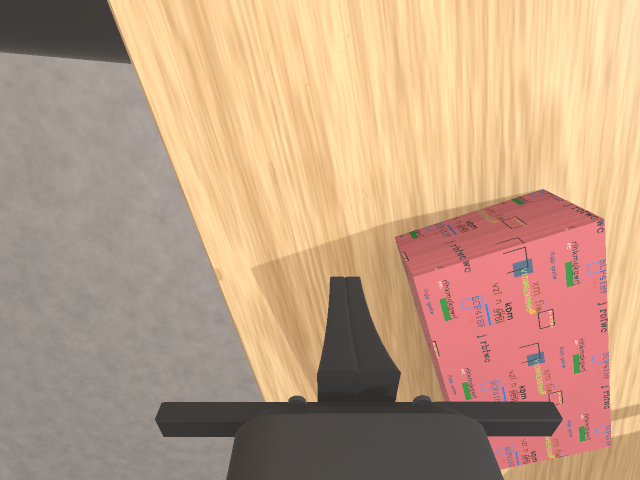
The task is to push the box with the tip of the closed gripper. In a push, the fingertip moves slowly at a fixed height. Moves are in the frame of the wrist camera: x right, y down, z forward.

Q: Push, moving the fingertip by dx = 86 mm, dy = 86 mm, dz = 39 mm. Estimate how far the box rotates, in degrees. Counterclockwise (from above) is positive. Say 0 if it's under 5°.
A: 14
